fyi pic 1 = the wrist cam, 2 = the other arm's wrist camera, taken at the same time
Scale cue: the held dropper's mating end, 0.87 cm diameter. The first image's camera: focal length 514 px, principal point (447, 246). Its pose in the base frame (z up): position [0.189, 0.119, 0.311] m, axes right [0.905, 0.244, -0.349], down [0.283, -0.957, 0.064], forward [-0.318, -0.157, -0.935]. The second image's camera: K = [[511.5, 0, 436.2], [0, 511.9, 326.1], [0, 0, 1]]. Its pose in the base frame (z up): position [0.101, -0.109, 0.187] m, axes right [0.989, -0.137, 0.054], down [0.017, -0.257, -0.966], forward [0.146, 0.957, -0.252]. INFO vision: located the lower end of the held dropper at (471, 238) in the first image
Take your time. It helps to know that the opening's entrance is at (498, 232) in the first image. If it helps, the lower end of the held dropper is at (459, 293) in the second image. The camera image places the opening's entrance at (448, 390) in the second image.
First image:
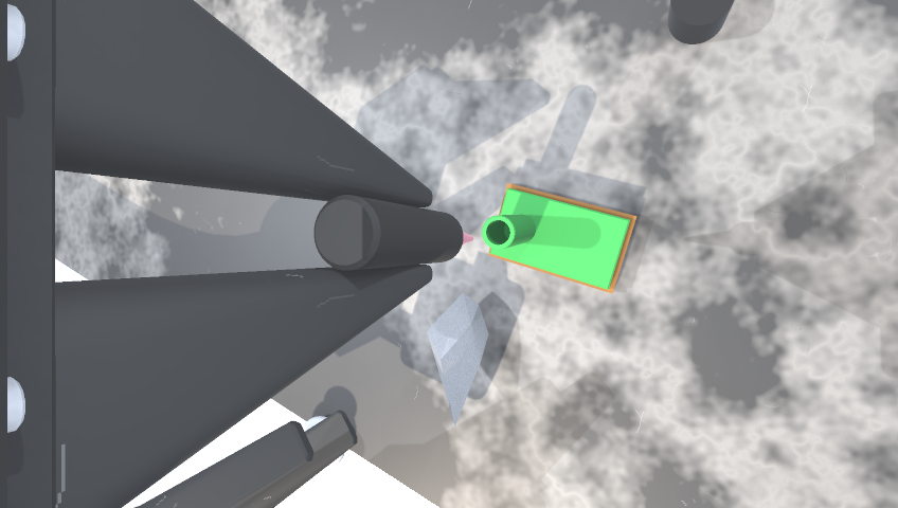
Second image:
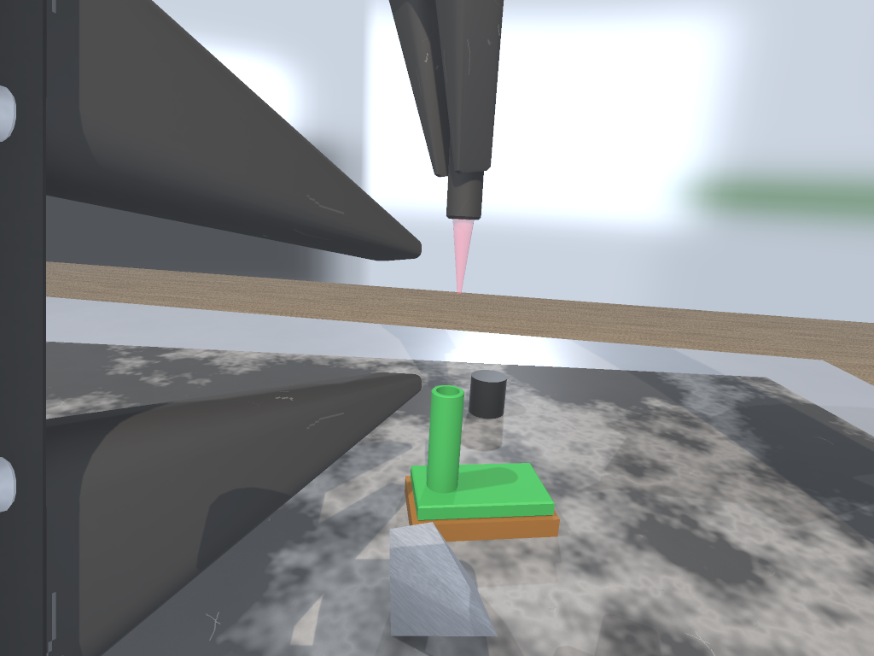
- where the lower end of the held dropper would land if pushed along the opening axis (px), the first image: (502, 233)
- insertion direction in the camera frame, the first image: [0.35, -0.06, 0.94]
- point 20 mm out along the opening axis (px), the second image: (450, 346)
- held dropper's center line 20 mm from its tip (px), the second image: (461, 244)
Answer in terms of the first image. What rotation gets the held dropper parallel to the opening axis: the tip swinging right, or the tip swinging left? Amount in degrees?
1° right
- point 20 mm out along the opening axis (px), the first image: (484, 234)
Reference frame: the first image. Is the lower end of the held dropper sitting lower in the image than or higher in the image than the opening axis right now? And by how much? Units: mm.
0.4 mm lower
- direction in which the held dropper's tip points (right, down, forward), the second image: [-0.05, 0.98, 0.19]
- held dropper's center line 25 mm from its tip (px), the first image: (446, 237)
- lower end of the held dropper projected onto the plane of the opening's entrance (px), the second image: (452, 390)
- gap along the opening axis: 43.1 mm
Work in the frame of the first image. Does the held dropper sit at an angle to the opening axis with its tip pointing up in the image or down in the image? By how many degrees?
4° down
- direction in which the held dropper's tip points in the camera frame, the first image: [0.33, 0.00, 0.94]
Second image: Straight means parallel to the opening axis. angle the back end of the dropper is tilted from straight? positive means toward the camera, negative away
-4°
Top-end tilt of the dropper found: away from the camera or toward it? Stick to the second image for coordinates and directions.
The top end is tilted 4° away from the camera.
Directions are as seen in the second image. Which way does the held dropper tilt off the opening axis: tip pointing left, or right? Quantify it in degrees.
0°
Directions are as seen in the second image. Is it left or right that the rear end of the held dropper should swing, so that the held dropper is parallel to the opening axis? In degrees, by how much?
0°
